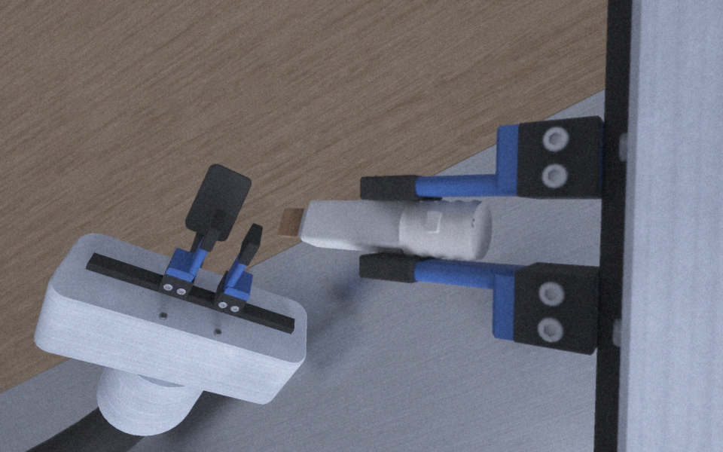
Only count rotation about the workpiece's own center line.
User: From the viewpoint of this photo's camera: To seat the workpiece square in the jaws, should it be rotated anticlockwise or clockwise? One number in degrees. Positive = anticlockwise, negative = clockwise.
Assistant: 19
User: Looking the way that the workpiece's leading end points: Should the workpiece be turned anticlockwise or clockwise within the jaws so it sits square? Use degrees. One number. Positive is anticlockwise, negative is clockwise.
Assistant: 19
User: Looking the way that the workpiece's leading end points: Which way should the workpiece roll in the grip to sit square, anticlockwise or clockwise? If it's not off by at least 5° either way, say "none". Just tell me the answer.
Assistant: anticlockwise
